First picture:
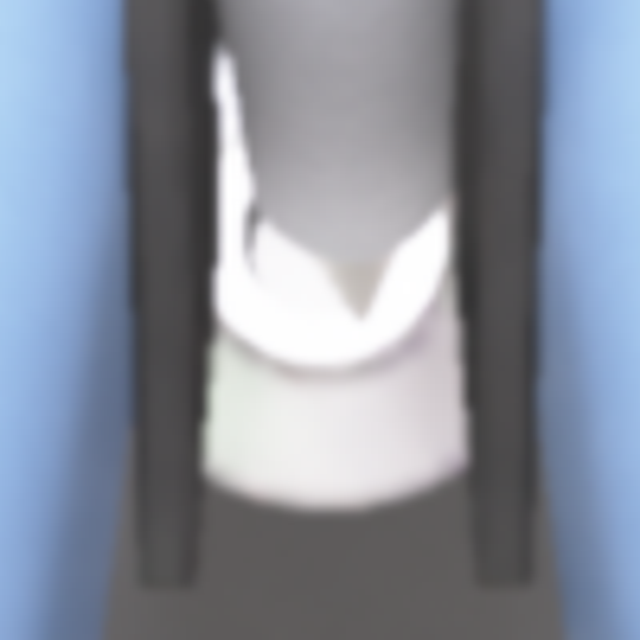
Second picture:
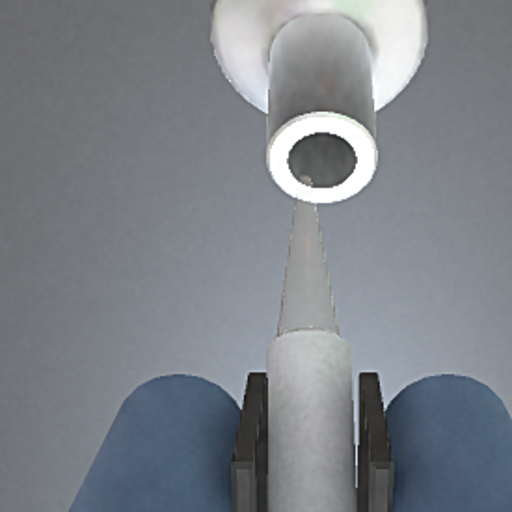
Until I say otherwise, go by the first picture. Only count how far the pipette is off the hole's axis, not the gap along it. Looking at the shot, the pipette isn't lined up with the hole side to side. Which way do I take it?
Left
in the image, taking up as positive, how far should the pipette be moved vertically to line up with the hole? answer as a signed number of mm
+4 mm
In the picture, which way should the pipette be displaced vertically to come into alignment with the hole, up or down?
Up
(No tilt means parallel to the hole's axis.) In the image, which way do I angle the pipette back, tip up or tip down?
Tip up
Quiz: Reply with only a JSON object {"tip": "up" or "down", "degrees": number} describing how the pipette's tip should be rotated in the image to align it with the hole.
{"tip": "up", "degrees": 14.6}
